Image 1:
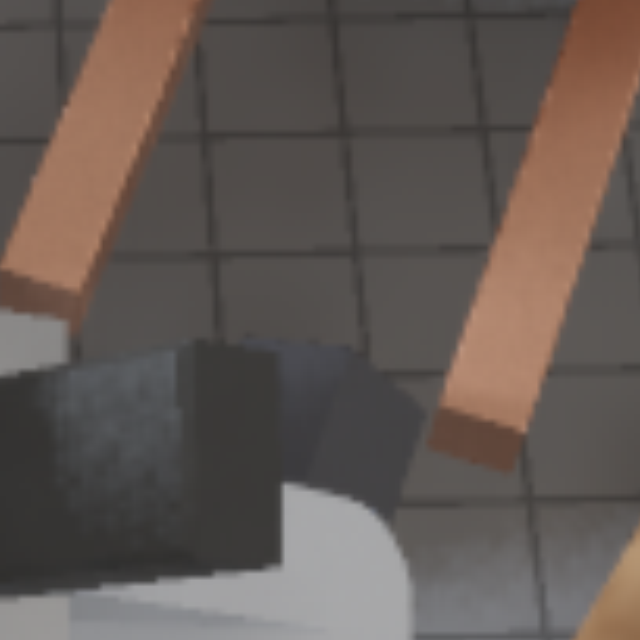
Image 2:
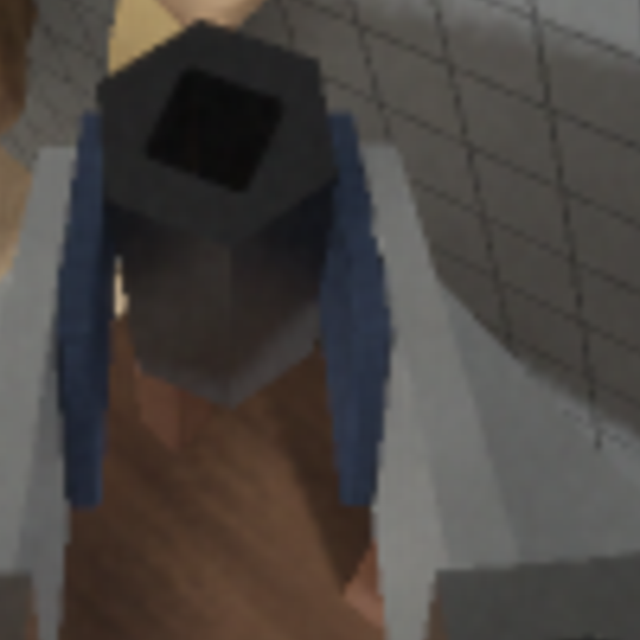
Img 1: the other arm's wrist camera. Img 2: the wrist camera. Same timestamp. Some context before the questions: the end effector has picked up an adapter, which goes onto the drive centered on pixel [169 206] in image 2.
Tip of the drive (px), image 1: (475, 440)
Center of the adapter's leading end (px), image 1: (320, 397)
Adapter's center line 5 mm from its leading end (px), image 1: (299, 457)
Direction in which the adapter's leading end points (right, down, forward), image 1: [0.33, -0.84, 0.42]
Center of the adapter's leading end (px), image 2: (219, 317)
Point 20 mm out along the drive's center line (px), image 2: (165, 90)
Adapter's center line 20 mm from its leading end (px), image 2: (217, 214)
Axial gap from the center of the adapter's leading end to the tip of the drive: 4 mm
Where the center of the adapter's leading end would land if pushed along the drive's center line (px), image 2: (219, 332)
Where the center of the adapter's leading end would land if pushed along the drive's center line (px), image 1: (335, 354)
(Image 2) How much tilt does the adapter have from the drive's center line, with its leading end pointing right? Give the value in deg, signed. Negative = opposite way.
1
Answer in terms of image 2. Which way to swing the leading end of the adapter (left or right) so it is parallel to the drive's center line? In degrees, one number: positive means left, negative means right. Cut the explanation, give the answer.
1
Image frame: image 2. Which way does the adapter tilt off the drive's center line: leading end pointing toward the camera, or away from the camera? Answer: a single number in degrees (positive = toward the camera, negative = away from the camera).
-1
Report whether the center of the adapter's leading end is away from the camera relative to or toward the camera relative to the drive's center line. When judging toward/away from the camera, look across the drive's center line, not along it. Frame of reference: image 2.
Toward
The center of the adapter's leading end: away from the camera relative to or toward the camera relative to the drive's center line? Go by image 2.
Toward
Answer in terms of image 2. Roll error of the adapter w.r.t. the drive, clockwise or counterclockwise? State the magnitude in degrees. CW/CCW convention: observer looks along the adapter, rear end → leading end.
Counterclockwise, 20 degrees
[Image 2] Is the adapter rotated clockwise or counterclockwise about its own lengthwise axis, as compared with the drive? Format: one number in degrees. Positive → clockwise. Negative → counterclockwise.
-20
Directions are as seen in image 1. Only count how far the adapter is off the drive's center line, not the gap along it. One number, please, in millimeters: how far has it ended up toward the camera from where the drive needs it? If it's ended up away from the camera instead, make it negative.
+5 mm
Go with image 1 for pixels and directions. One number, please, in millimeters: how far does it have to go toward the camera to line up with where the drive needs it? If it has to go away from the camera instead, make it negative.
-5 mm
